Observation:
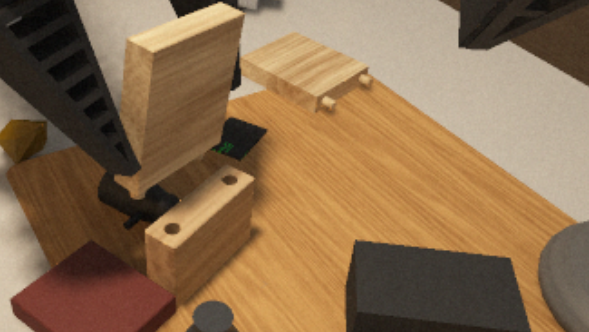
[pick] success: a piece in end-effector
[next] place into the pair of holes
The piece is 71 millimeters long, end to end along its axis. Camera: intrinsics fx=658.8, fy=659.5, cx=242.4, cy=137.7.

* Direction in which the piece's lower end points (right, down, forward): [-0.18, 0.81, 0.56]
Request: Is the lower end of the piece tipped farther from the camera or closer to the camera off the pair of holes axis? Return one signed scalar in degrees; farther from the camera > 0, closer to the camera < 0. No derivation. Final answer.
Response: -1
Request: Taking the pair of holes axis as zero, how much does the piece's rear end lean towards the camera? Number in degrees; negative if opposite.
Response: -1
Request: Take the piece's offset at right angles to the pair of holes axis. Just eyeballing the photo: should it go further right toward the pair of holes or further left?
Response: It should go further right.
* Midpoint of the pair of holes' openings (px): x=202, y=202
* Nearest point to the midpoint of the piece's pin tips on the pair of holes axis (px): x=202, y=194
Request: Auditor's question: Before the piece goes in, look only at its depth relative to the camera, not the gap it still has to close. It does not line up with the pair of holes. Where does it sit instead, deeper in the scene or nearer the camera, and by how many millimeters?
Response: Deeper in the scene, 12.6 mm
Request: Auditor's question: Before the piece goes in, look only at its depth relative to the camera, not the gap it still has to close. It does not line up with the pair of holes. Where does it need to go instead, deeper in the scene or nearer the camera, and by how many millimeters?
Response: Nearer the camera, 12.6 mm
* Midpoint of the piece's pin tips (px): x=168, y=175
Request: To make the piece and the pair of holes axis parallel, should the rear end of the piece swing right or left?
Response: Left
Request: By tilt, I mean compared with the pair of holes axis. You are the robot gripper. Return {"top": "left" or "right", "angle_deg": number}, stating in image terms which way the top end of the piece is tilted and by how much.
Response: {"top": "right", "angle_deg": 8}
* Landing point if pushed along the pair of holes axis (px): x=168, y=183
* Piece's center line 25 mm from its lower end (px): x=175, y=127
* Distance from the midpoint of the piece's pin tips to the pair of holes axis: 19.1 mm
